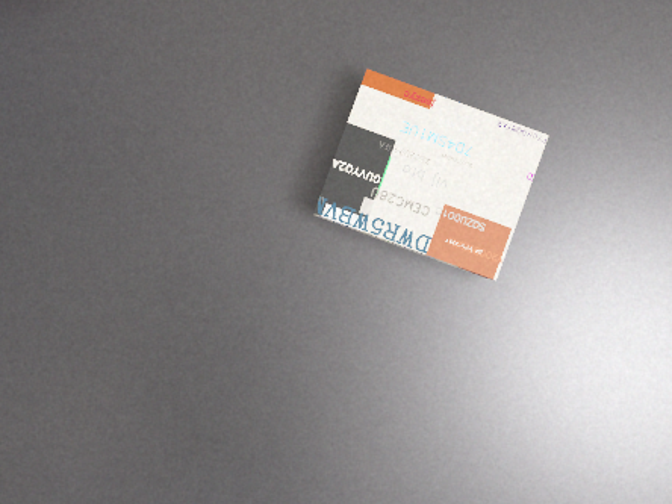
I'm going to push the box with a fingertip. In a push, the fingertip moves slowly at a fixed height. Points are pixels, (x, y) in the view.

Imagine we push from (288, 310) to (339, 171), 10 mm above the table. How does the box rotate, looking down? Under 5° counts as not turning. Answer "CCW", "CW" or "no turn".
CW
